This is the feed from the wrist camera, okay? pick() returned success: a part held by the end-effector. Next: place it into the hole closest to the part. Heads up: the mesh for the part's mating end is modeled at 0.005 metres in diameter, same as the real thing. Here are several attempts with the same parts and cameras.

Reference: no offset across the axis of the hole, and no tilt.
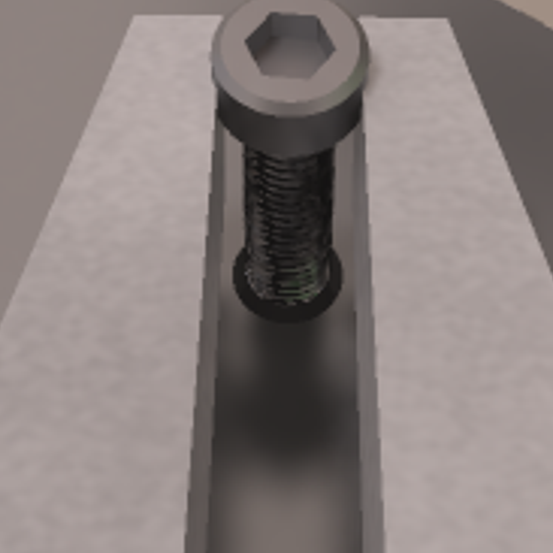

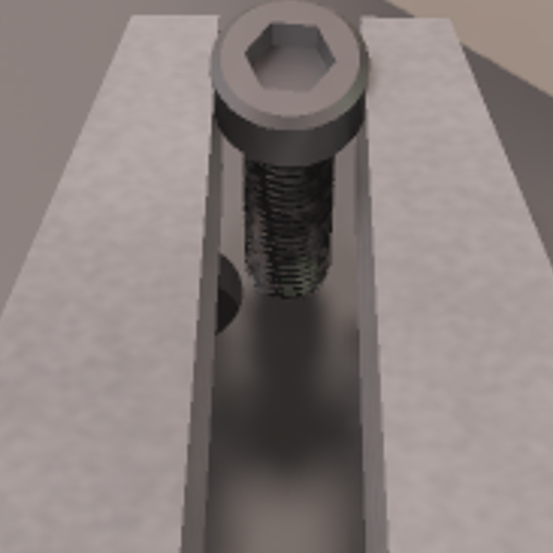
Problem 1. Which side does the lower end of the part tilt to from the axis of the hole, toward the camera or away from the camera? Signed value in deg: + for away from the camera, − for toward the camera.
0
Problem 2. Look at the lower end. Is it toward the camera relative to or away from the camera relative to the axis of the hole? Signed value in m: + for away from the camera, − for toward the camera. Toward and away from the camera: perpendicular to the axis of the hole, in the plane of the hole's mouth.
0.0001
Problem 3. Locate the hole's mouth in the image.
(188, 292)
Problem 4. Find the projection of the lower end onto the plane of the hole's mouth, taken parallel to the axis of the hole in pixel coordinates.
(287, 287)
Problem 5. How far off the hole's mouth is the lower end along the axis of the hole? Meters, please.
0.0030 m

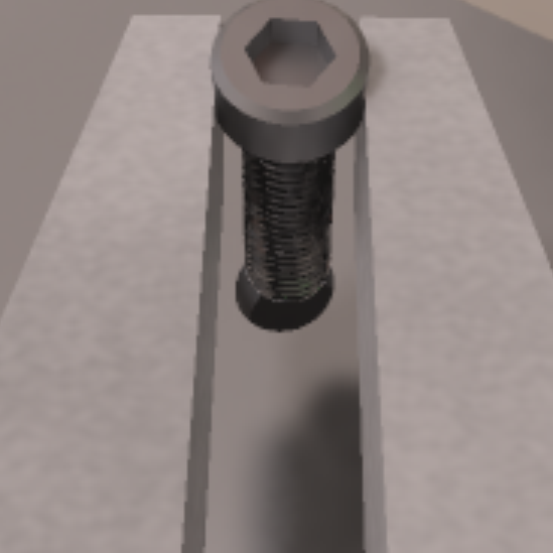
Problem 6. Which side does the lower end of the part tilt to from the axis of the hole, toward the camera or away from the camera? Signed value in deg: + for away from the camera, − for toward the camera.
4
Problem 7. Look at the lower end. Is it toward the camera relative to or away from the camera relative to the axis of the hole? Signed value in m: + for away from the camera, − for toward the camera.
-0.0045
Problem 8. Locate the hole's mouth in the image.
(284, 286)
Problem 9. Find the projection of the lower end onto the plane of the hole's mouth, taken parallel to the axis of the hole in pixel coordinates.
(313, 342)
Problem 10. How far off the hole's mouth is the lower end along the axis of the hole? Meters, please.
0.0097 m

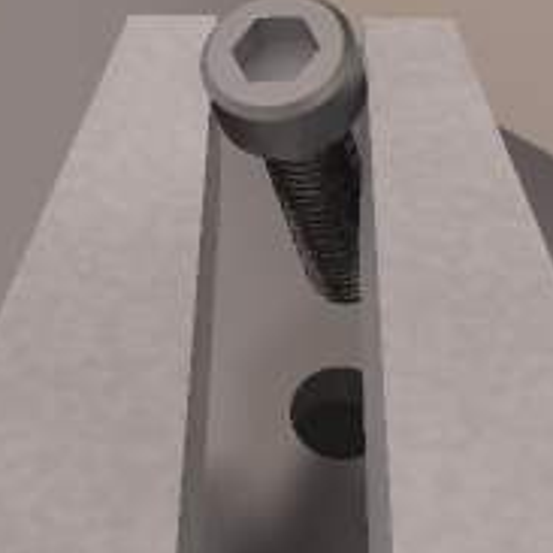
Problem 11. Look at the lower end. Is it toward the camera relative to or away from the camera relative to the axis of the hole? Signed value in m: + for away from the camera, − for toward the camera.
0.0024
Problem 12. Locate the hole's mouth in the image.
(341, 412)
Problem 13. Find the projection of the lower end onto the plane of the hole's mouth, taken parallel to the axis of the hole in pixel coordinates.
(342, 378)
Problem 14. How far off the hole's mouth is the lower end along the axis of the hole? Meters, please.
0.0138 m

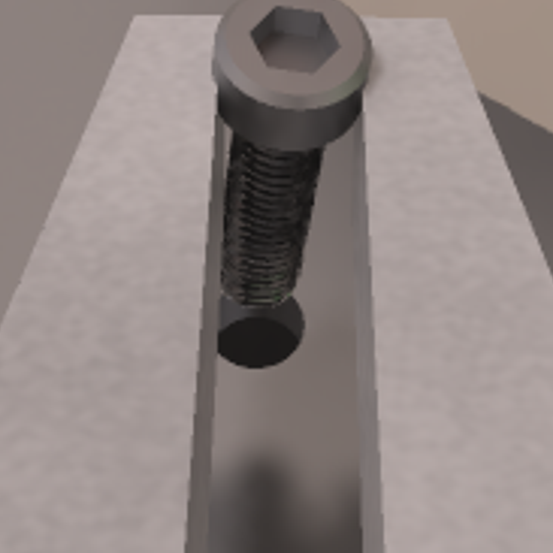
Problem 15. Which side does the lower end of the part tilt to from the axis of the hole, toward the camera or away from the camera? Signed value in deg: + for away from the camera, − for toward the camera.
-2
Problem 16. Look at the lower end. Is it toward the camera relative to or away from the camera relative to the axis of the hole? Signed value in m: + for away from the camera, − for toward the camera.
-0.0047
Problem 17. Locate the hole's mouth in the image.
(255, 324)
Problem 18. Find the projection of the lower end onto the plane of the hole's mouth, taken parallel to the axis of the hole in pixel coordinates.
(258, 389)
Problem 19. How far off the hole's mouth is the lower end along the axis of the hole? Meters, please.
0.0147 m
